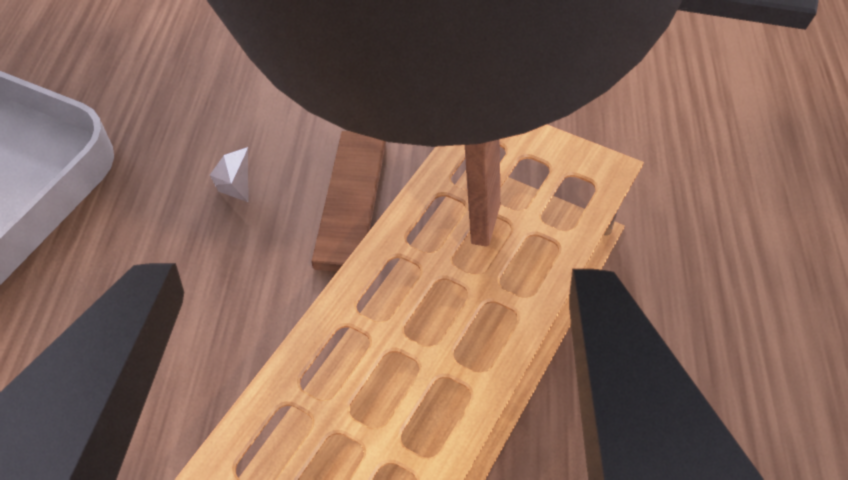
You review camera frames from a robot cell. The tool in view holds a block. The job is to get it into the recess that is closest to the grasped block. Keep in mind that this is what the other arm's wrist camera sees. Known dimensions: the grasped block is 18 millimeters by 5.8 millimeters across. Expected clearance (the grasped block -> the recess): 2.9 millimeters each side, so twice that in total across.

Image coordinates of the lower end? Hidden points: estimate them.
[486, 223]
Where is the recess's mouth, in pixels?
[482, 242]
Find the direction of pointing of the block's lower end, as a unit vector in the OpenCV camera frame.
[0.09, 0.62, 0.78]
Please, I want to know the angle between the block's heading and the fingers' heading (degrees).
25
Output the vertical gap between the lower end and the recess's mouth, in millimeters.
7
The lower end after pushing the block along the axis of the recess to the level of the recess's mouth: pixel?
[485, 236]
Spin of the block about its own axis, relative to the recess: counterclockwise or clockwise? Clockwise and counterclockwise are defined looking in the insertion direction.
counterclockwise
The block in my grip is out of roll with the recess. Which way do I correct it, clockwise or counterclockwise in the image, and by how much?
Clockwise, by 15°.
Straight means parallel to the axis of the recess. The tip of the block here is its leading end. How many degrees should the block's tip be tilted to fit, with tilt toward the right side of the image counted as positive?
-4°
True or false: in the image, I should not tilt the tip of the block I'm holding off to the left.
False
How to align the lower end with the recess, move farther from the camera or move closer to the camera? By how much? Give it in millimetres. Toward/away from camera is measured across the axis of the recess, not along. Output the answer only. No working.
2 mm closer
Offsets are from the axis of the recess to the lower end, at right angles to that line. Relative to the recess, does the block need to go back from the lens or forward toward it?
Forward toward the lens, 2 mm.
